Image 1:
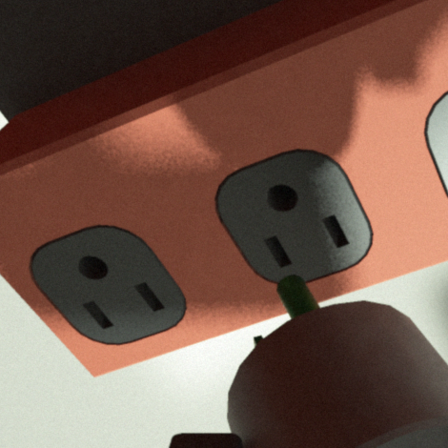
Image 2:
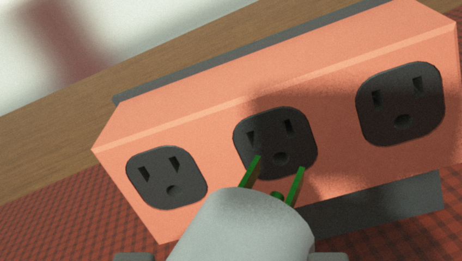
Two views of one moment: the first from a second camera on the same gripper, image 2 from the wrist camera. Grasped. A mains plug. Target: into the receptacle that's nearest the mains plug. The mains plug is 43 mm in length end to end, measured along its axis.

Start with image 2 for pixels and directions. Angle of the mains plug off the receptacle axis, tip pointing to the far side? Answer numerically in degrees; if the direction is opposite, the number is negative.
-1
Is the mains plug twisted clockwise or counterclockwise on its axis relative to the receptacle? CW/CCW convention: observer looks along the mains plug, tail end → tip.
clockwise
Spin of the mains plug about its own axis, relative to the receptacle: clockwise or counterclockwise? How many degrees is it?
clockwise, 22°
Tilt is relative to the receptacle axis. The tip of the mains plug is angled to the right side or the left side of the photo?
It is angled to the right side.
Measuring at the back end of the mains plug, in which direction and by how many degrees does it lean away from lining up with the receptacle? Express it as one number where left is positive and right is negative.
+23°
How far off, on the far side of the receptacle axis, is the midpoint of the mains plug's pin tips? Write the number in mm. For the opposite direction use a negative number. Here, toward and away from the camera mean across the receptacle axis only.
-3.4
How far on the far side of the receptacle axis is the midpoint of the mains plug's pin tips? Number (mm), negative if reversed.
-3.4
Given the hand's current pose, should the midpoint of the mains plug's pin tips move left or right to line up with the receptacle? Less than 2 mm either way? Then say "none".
none
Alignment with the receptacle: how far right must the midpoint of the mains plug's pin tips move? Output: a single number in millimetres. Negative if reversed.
0.6
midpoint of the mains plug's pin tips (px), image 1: (292, 315)
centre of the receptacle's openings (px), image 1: (295, 222)
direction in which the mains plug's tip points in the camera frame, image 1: [-0.40, -0.42, 0.82]
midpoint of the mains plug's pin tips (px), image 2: (278, 181)
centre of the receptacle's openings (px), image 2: (275, 146)
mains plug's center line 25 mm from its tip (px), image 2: (247, 248)
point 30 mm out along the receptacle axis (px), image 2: (284, 205)
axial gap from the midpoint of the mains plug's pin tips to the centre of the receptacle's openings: 23.6 mm
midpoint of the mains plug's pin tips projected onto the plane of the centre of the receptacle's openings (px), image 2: (272, 138)
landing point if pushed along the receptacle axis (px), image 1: (302, 235)
